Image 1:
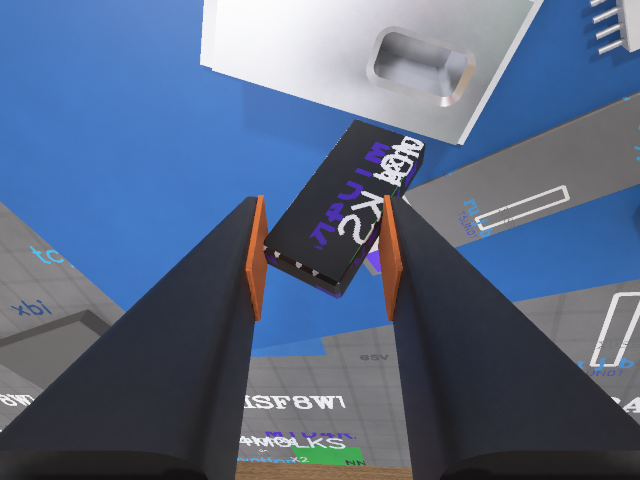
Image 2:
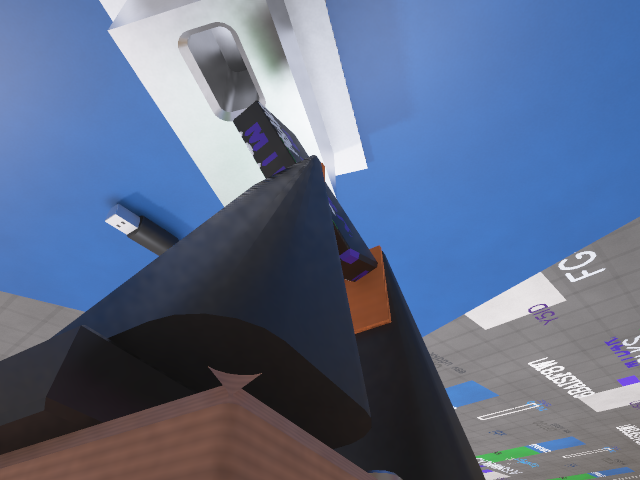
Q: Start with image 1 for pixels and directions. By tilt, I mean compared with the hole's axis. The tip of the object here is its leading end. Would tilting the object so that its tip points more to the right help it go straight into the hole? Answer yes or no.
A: no

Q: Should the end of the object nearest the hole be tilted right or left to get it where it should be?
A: left

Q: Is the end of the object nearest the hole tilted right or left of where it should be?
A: right

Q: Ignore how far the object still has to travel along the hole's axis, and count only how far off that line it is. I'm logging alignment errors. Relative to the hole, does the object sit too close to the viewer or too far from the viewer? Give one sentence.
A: It sits too far from the viewer.

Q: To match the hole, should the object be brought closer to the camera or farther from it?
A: Closer

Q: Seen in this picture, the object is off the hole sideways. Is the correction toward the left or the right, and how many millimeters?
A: Toward the right, 9 mm

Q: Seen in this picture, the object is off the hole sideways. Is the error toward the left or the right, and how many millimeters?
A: Toward the left, 9 mm

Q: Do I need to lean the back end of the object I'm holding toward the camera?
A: Yes.

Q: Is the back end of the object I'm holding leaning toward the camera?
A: No.

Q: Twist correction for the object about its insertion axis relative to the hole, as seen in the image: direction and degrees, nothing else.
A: clockwise 15°

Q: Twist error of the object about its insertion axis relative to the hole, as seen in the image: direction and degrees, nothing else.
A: counterclockwise 15°

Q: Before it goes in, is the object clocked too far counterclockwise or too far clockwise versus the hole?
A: counterclockwise
